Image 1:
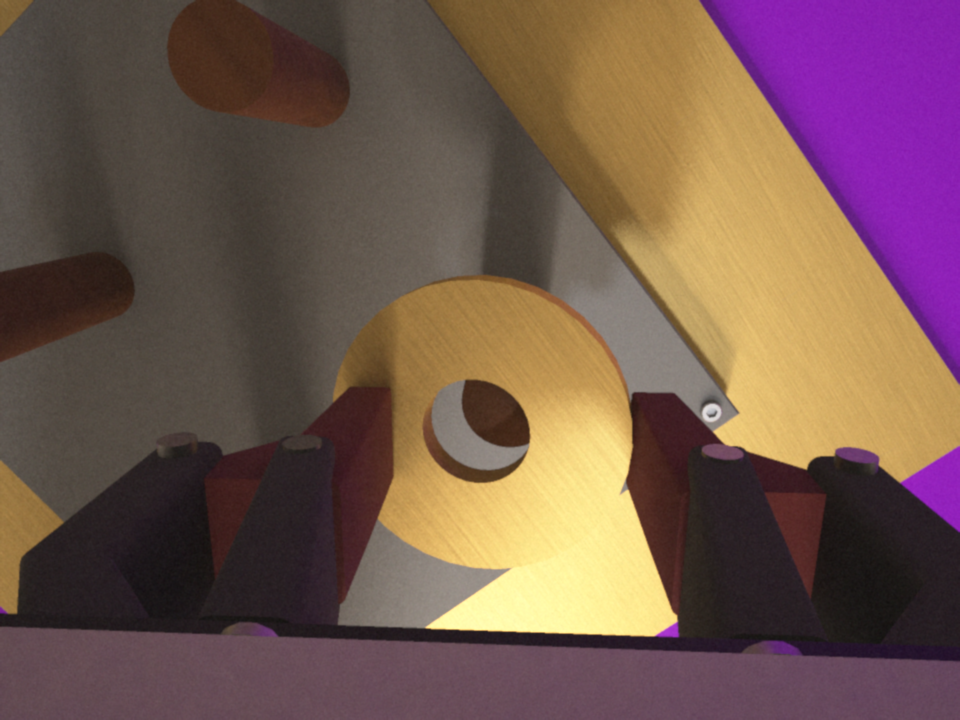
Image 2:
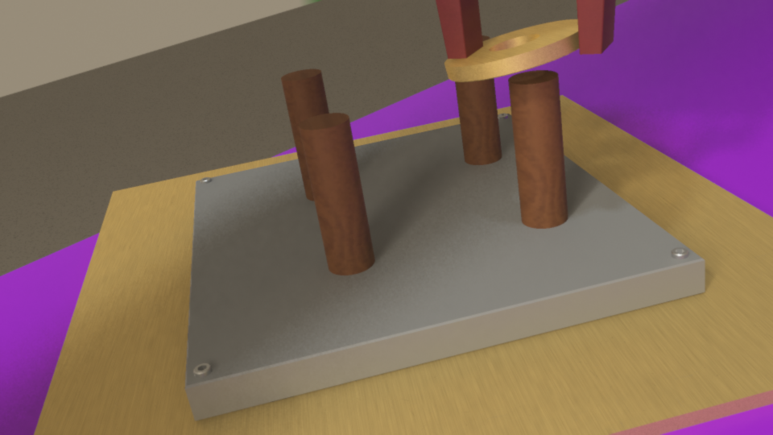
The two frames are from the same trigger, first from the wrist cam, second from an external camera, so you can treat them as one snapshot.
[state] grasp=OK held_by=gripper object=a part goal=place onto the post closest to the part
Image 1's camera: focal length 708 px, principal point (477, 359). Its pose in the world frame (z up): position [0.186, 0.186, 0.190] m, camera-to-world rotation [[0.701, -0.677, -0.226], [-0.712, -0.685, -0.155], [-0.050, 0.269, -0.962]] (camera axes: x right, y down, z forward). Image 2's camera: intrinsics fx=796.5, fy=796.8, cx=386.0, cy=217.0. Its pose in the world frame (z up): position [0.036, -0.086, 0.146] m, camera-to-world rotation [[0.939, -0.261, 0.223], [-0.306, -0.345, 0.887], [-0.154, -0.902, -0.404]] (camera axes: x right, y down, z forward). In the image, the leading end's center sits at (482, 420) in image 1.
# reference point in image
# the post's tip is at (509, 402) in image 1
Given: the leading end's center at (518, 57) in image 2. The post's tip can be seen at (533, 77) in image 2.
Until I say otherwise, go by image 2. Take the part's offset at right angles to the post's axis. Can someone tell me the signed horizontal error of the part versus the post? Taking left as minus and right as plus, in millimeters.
-4 mm

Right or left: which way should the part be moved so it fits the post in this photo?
right
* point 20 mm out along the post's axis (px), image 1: (508, 446)
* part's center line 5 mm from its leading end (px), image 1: (476, 431)
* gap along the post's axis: 7 mm

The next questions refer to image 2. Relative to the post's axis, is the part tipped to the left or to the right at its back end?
left
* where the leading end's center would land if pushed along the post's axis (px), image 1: (484, 406)

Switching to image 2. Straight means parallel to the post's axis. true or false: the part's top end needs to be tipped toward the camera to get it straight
true

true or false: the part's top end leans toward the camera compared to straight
false
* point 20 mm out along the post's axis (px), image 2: (528, 18)

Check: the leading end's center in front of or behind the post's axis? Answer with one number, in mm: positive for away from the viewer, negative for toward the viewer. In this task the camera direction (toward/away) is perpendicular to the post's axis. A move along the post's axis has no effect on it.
1

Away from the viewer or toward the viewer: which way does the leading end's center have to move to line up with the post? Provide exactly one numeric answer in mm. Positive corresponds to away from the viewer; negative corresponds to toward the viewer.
-1
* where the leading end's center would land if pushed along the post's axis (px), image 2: (519, 78)
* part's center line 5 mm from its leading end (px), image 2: (514, 43)

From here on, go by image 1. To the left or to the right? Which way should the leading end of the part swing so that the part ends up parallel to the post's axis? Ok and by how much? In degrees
10° left

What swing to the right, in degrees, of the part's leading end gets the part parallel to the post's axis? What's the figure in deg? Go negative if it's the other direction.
-10

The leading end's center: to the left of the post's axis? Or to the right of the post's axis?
left

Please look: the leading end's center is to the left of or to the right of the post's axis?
left
